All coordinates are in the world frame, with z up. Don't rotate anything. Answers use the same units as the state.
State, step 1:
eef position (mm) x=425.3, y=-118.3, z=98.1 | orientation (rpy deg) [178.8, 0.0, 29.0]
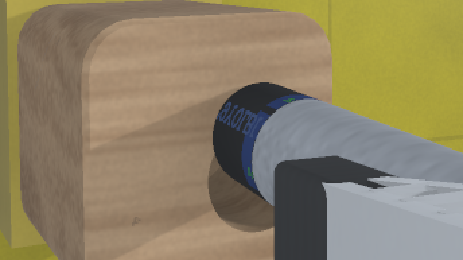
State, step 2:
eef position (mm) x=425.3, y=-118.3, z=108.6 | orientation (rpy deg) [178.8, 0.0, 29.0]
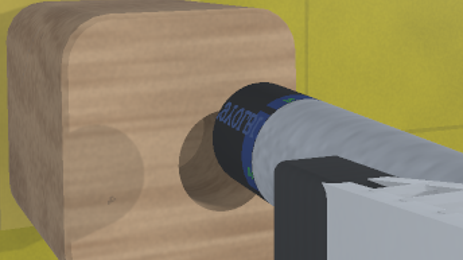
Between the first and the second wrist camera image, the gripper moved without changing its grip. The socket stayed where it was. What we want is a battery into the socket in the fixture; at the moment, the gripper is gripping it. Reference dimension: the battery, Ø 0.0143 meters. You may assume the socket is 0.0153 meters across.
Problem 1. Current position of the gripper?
x=425.3, y=-118.3, z=108.6
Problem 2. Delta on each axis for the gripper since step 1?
x=0.0, y=0.0, z=10.5
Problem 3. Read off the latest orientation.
[178.8, 0.0, 29.0]
